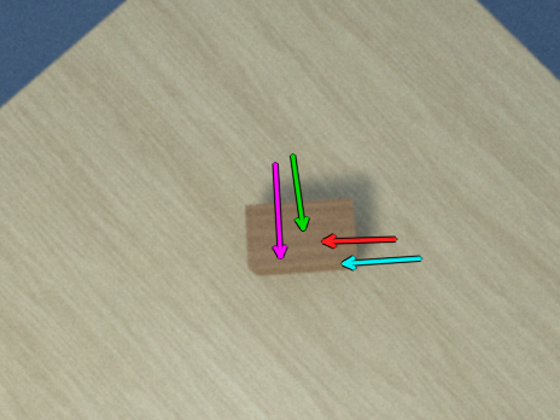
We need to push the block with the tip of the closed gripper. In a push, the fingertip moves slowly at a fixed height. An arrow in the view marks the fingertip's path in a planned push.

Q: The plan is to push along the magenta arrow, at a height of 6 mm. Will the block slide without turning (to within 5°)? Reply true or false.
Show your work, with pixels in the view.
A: The push goes from (275, 164) to (280, 256).
In the view, it goes mostly down.
The center of mass is at (303, 238). Projected to the push's height, it's at (304, 242).
The push's line passes left of the center of mass.
Pushing down, left of the center of mass, turns it counterclockwise.
Answer: false
